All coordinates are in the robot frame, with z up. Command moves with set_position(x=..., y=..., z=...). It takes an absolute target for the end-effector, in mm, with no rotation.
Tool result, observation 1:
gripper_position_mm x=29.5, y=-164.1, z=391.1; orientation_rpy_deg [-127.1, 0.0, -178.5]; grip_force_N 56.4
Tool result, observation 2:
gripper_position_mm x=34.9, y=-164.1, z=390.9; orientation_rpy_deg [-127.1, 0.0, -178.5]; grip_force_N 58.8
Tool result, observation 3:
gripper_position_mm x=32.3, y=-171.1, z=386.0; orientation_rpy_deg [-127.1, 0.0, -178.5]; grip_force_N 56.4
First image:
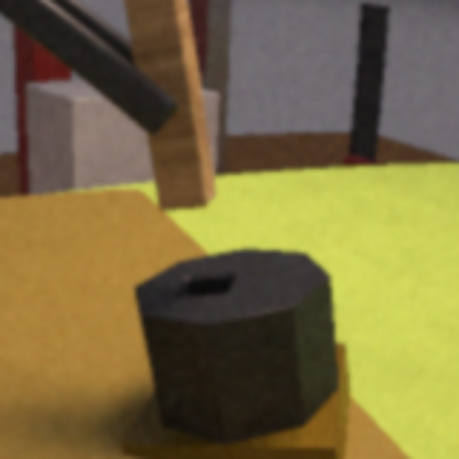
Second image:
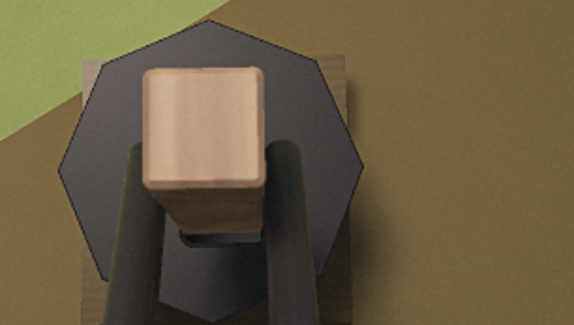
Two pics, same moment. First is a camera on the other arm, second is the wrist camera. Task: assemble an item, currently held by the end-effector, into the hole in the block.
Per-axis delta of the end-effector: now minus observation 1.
x=2.8, y=-7.0, z=-5.1
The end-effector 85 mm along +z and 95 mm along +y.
set_position(x=32.3, y=-76.1, z=471.0)
